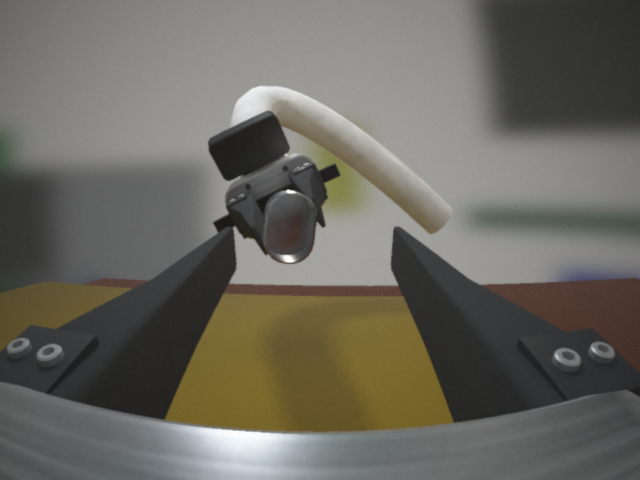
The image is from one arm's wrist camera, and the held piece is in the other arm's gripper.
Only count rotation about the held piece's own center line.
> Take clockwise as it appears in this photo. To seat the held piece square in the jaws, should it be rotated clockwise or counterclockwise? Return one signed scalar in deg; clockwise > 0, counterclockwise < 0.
-32

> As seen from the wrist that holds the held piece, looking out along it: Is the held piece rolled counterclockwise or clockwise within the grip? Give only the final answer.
Counterclockwise

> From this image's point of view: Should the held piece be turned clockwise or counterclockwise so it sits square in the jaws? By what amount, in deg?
32 degrees counterclockwise

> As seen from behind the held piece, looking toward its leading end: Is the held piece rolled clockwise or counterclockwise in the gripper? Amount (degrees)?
32 degrees counterclockwise
